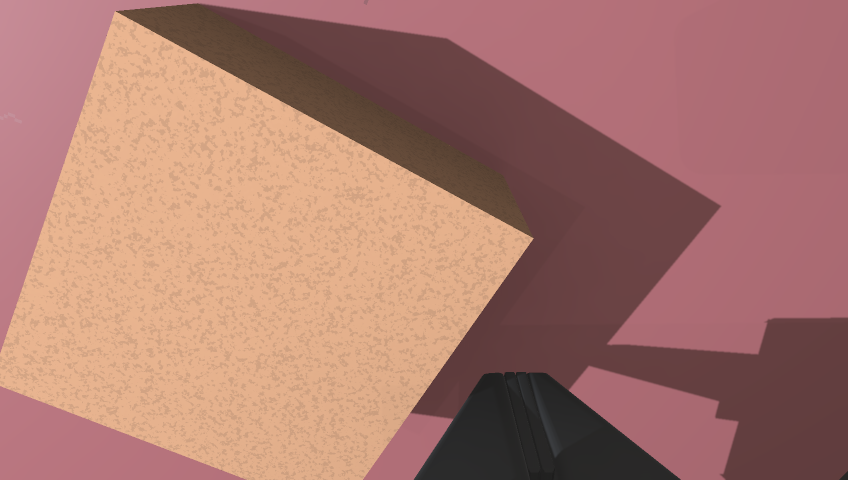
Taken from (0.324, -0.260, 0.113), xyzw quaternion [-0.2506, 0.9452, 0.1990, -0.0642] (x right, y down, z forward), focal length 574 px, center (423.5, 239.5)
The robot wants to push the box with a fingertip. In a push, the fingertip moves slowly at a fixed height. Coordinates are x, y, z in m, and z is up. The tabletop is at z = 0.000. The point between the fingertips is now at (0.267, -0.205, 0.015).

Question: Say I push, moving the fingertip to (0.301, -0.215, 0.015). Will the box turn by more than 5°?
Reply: Yes.

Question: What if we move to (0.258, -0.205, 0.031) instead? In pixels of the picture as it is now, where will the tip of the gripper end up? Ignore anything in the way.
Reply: (566, 450)

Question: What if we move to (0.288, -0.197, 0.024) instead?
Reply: (410, 395)

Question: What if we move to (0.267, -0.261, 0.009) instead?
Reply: (676, 144)

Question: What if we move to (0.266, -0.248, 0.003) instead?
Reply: (624, 195)

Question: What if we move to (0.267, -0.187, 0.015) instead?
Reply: (470, 436)

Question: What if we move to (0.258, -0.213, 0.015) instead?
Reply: (571, 367)
